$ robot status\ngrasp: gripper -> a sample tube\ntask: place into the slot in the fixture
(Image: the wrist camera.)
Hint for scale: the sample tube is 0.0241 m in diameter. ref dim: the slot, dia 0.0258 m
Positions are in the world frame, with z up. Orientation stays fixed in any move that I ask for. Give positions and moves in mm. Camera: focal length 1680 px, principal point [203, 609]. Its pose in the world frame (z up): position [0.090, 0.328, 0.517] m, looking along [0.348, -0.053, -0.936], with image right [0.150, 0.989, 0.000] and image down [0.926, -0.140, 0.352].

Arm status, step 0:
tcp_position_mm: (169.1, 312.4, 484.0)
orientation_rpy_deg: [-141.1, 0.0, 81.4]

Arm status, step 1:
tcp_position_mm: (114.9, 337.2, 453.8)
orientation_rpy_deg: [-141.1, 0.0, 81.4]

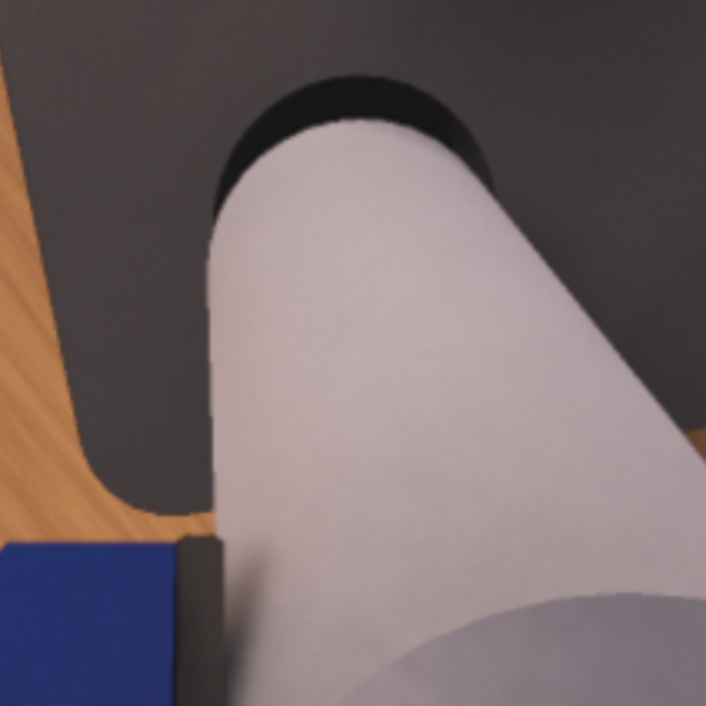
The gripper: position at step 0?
(169.1, 312.4, 484.0)
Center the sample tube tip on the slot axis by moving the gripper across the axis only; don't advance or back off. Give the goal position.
(113.6, 338.7, 453.8)
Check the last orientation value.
[-141.1, 0.0, 81.4]
